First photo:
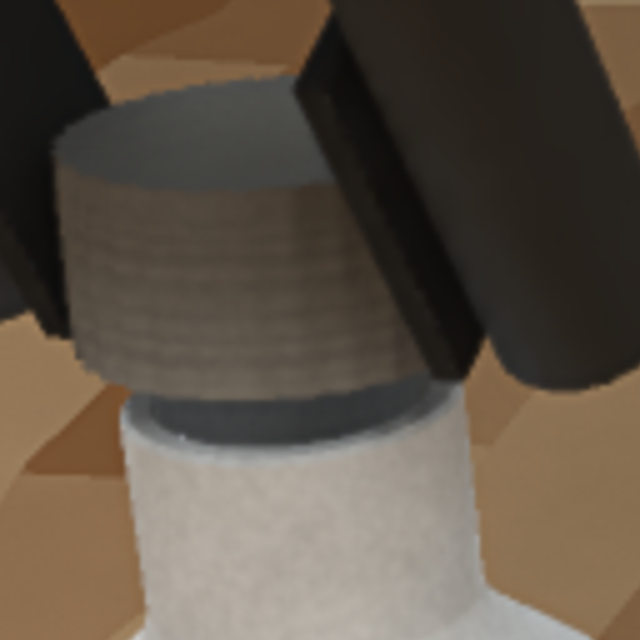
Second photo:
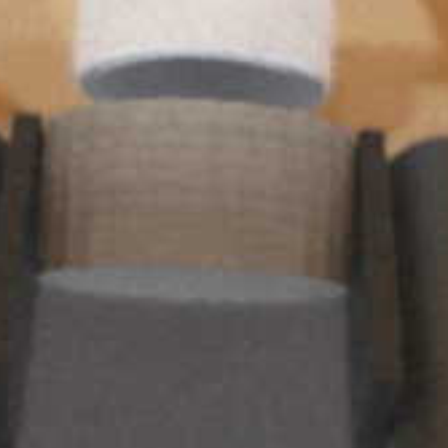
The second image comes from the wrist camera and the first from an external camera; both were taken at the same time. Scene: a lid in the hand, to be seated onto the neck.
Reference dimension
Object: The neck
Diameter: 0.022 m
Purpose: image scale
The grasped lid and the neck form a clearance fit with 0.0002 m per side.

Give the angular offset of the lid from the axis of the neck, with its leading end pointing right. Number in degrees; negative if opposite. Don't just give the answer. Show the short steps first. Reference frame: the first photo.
Leading end at [282, 334]
10 mm back along its center line: [268, 177]
If it were straight, that would be at [263, 180]
The difference has a component of 5.1 px right
At about 16.1 px/mm, that's 5.1 / 16.1 = 0.3 mm
Its rear end leans asin(0.3 / 10) = 2° that way, so its leading end points left
=> -2
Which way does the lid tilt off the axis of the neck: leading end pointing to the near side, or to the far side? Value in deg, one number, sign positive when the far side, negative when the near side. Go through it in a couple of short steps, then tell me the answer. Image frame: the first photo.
If it were straight, the lid would be seen about 70° from end-on
It's seen about 73° from end-on
Its rear end leans 73 - 70 = 3° to the far side, so its leading end points to the near side
=> -3
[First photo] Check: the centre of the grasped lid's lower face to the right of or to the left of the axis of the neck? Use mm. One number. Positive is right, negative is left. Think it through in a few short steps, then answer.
Leading end at [282, 334], neck at [290, 393]
Gap along the axis ≈ 4.0 mm
Pushed straight on, it lands at [289, 394]
Its miss has a component of 1.4 px left
Scale that way ≈ 15.72 px/mm
Offset = 1.4 / 15.72 = 0.1 mm
=> -0.1
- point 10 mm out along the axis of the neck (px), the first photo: [272, 241]
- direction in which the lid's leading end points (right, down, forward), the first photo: [0.05, 0.86, 0.50]
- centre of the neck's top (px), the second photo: [202, 91]
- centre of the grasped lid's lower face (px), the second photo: [199, 136]
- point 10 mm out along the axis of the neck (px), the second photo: [197, 204]
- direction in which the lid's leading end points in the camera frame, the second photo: [0.04, -0.99, 0.14]
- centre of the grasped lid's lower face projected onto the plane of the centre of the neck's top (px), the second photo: [202, 91]
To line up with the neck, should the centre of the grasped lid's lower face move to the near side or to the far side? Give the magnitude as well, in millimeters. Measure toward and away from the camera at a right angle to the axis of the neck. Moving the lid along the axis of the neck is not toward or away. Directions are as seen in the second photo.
far side, 0.2 mm
